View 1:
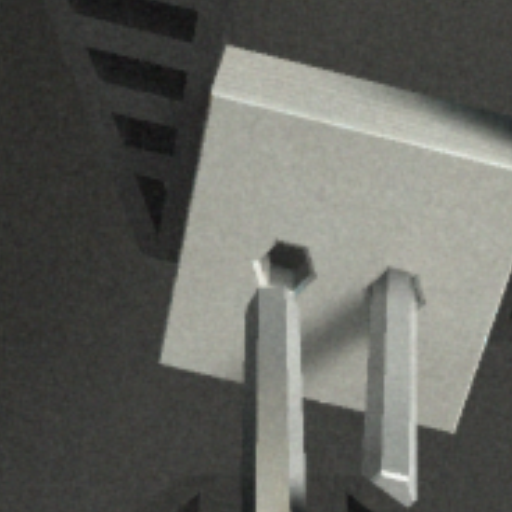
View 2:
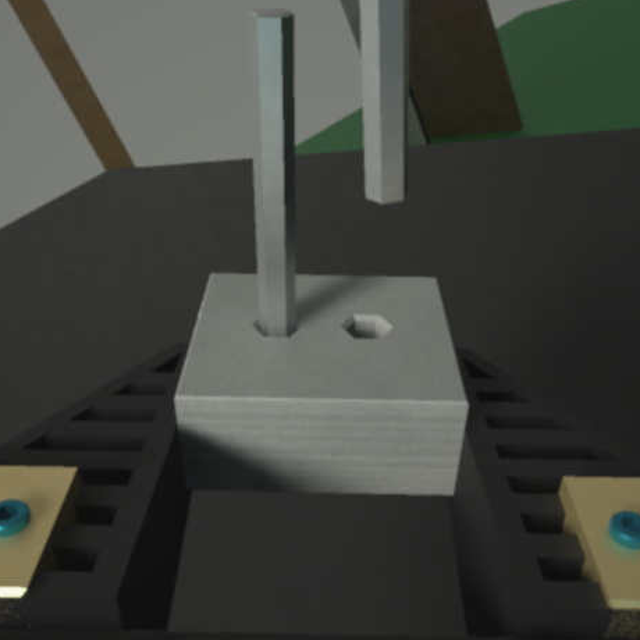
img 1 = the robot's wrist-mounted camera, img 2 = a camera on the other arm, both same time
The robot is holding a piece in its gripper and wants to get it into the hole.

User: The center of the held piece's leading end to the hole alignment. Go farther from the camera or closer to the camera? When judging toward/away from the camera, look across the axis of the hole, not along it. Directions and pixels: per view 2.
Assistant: Farther
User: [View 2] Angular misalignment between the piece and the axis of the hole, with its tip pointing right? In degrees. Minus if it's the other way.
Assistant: +4
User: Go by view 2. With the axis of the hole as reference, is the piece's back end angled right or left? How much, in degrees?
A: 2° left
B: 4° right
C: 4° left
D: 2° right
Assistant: C
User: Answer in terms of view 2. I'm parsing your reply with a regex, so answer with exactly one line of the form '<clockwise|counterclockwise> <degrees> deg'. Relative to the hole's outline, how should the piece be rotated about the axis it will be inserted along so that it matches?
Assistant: clockwise 13 deg
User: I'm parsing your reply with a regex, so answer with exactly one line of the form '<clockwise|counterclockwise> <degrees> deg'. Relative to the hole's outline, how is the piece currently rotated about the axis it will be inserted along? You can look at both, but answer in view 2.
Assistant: counterclockwise 13 deg
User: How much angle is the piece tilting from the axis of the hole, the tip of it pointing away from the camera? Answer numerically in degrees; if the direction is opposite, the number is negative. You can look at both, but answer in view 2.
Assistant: +1
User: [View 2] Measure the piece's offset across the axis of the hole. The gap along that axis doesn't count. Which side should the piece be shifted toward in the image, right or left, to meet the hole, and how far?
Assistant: Left, 1.5 mm
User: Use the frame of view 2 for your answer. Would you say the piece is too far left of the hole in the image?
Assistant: No
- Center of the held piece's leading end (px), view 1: (272, 306)
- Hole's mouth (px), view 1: (284, 269)
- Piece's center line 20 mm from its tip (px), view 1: (272, 411)
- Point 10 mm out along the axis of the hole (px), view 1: (277, 309)
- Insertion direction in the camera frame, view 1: [0.09, -0.60, 0.80]
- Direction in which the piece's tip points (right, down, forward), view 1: [0.01, -0.61, 0.80]
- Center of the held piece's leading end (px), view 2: (386, 197)
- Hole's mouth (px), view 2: (366, 326)
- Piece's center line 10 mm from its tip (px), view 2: (386, 111)
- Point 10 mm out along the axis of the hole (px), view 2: (370, 263)
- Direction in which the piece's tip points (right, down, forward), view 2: [0.07, 0.80, 0.59]
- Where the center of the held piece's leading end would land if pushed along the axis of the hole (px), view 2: (376, 350)
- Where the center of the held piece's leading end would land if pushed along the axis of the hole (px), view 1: (287, 216)
